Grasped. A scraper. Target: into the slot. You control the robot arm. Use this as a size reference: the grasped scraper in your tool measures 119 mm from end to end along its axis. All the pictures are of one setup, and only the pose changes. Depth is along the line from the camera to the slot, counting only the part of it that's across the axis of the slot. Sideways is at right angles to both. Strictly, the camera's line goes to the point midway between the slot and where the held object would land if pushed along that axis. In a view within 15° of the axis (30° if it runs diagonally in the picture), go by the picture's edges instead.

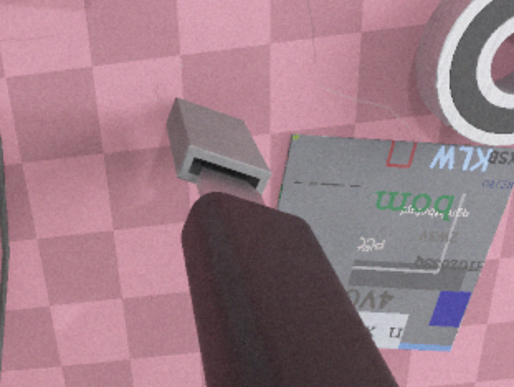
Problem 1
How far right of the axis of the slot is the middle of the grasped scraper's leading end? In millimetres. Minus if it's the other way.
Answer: 0
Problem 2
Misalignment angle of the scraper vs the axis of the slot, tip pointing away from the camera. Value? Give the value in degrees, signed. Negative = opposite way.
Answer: 0
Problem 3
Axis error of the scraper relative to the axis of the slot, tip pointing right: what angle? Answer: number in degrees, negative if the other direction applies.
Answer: 0
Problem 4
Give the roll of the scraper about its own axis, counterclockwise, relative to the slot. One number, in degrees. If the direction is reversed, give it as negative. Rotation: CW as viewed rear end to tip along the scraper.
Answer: 0
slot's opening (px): (224, 175)

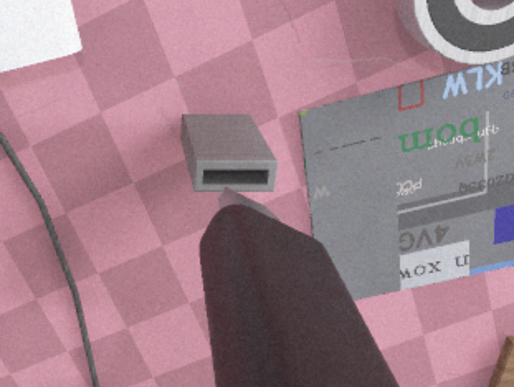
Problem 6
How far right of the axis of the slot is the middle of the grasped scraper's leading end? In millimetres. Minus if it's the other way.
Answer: 0
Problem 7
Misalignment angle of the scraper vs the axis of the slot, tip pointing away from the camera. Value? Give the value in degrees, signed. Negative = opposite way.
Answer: 4
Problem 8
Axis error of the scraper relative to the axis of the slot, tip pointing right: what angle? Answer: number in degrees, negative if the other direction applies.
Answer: 1
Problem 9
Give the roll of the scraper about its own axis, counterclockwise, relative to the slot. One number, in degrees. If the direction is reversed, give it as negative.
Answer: -25
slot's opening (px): (235, 177)

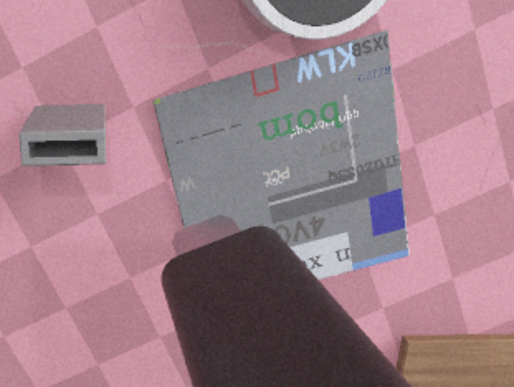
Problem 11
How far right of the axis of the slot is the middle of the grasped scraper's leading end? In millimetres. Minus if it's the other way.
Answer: 31
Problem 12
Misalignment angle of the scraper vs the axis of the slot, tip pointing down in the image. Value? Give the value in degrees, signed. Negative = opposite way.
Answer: 1
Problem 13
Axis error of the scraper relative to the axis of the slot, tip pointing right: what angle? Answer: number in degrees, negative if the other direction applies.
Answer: -2
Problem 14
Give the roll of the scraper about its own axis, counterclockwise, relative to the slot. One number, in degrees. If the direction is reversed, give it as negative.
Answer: 20
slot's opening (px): (62, 148)

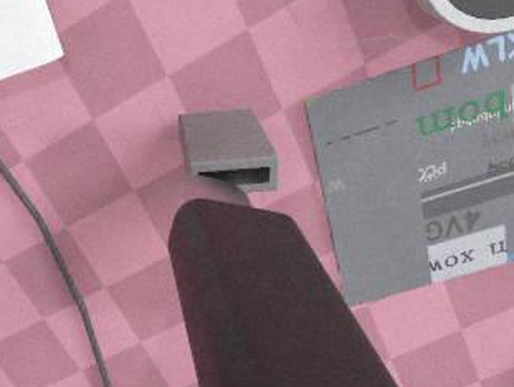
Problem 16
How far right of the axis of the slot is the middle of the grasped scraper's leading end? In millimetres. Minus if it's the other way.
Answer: -6
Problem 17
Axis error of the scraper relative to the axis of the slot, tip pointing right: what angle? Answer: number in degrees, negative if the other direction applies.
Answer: -3
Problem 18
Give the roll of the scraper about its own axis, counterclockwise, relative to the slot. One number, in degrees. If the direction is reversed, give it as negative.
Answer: -17
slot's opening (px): (234, 177)

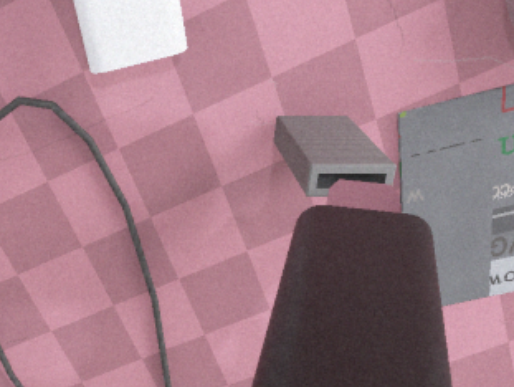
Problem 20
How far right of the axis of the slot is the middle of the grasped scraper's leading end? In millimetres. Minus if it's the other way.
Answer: -1
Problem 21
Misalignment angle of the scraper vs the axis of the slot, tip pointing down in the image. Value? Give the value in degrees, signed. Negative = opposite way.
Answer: 0
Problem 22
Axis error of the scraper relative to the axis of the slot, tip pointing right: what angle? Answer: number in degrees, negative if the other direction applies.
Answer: 18
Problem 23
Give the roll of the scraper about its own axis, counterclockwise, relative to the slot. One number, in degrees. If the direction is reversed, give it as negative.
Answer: 0
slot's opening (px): (351, 181)

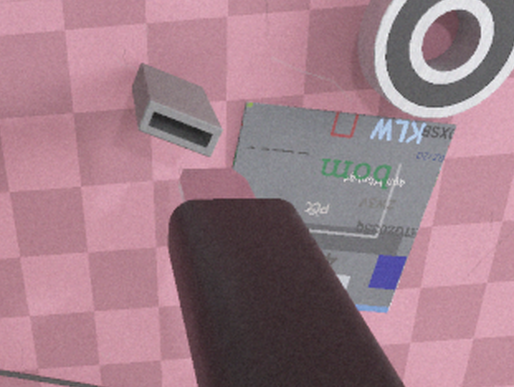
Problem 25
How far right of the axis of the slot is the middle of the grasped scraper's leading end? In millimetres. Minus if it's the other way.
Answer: 3
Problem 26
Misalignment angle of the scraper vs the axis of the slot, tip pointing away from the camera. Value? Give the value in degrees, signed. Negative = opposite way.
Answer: -1
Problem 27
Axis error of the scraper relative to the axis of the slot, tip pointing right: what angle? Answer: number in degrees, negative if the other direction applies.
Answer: -1
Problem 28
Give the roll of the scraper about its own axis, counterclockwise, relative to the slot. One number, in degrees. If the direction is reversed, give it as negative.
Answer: 21
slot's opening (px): (180, 129)

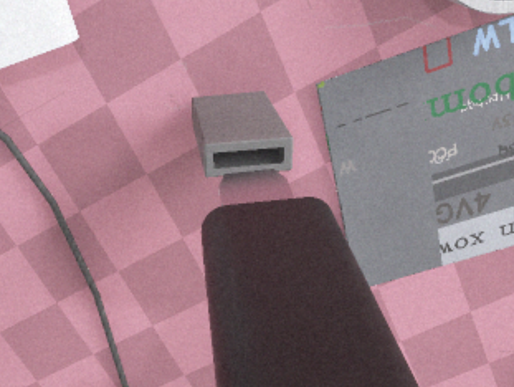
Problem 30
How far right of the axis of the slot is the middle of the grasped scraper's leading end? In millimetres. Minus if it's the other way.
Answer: -1
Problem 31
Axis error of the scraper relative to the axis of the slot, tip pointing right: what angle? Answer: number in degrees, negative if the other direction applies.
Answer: 2
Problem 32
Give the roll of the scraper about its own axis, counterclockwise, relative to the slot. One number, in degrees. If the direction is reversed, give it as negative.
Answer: 2
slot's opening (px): (248, 157)

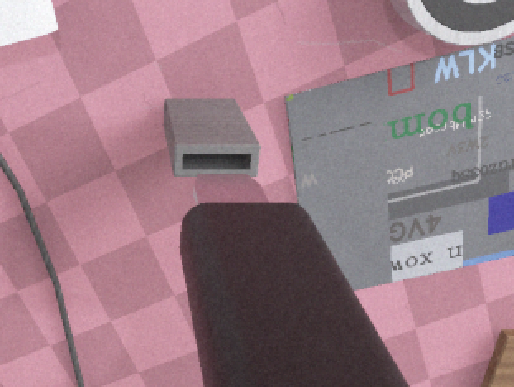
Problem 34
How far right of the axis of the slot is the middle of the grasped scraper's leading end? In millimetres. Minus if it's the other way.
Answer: 0
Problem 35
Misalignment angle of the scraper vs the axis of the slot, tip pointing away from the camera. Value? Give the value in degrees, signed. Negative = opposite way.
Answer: 0
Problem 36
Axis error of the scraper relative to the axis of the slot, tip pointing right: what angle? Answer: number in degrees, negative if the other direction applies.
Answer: 0
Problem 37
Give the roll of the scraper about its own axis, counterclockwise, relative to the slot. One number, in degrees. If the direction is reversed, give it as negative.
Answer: 0
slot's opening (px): (216, 161)
